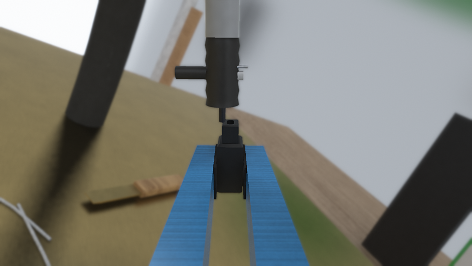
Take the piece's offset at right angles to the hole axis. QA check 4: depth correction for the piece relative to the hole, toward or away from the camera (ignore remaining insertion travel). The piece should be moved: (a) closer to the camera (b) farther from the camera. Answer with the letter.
b
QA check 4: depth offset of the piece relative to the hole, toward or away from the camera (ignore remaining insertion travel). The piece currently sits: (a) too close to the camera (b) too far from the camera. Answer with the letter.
a
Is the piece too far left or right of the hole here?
left
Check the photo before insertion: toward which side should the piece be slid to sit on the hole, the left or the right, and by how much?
The right, 3 mm
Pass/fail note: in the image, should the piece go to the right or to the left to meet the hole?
To the right
